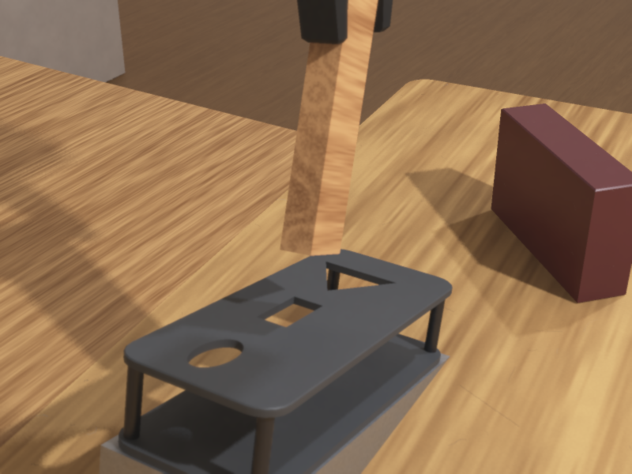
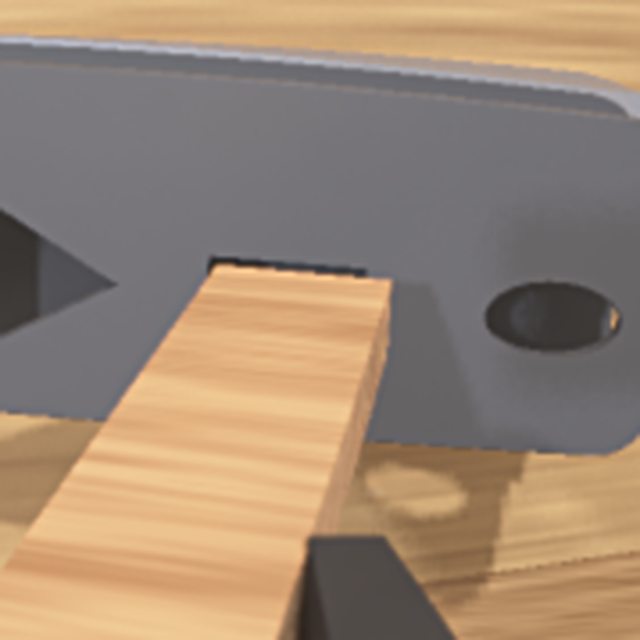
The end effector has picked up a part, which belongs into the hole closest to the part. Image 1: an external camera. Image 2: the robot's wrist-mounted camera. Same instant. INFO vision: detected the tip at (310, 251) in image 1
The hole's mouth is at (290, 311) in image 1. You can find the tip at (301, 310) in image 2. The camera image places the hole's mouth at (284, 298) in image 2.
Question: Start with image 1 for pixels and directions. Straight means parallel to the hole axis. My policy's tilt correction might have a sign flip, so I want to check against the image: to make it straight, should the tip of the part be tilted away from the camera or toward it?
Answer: The tip should be tilted away from the camera.
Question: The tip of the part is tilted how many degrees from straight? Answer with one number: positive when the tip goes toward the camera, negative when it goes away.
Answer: +14°
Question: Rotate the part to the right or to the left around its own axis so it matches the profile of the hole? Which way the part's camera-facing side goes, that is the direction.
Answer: left
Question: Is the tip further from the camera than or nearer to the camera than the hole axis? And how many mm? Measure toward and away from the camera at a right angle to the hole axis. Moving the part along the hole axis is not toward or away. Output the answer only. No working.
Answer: 2.9 mm nearer
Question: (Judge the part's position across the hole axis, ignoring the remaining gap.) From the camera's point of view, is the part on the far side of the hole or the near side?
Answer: The near side
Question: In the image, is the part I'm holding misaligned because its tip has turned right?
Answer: No
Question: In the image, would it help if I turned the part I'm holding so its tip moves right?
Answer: Yes
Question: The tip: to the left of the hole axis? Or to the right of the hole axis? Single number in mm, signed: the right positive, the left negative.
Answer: 4.3
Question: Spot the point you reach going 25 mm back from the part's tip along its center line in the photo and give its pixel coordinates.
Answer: (321, 177)
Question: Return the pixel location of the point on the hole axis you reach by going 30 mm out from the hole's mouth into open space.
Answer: (300, 228)
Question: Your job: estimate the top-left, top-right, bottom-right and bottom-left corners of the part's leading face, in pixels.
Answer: (279, 249), (310, 248), (339, 253), (310, 255)
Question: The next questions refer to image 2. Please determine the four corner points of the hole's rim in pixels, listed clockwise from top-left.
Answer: (208, 255), (366, 268), (358, 339), (202, 327)
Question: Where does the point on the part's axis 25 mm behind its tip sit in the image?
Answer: (266, 384)
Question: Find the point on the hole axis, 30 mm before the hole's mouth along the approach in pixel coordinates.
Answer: (297, 361)
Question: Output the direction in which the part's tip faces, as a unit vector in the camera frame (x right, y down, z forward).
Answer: [0.28, -0.37, 0.89]
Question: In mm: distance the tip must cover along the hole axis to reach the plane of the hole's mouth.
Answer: 23.4 mm
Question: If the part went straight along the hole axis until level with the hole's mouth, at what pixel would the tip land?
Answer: (291, 266)
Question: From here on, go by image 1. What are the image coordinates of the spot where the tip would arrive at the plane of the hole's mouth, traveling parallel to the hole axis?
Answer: (302, 316)
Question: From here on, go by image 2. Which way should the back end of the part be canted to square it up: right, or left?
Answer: It should be canted right.
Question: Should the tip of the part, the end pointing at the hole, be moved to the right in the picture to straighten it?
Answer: No
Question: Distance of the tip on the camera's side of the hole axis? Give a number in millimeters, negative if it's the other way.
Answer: 4.8
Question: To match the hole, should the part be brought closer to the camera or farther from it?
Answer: Farther
